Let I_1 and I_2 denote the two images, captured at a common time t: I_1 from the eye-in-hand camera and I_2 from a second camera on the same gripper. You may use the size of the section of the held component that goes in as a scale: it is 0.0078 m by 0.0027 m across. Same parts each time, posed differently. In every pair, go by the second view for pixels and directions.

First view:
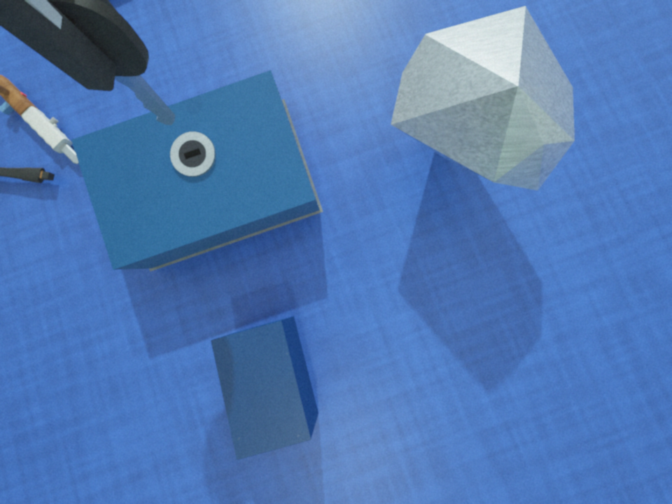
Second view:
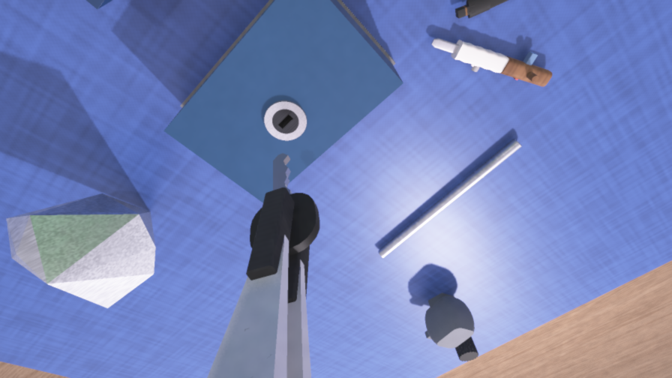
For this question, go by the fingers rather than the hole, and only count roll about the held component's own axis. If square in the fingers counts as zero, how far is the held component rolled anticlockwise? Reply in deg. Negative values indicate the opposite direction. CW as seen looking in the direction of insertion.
0
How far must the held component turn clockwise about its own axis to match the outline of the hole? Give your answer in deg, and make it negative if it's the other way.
-23

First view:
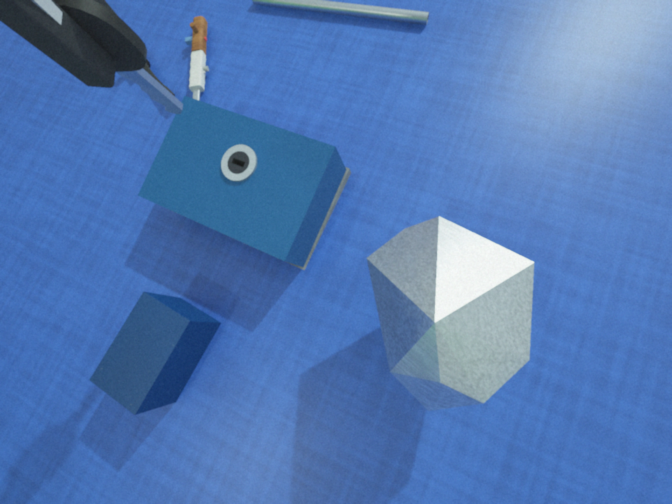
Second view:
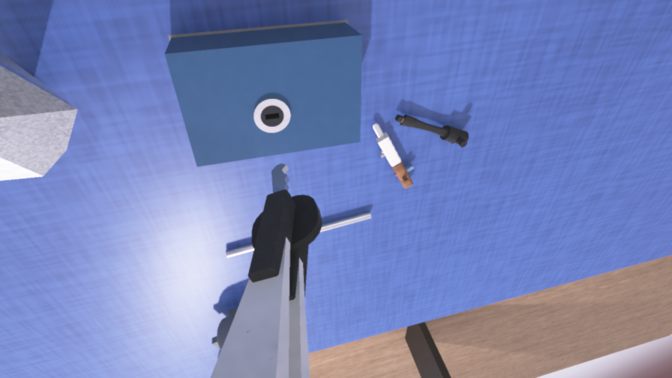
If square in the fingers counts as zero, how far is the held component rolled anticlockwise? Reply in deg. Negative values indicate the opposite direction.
0
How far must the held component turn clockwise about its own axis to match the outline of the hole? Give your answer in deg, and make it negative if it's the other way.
20
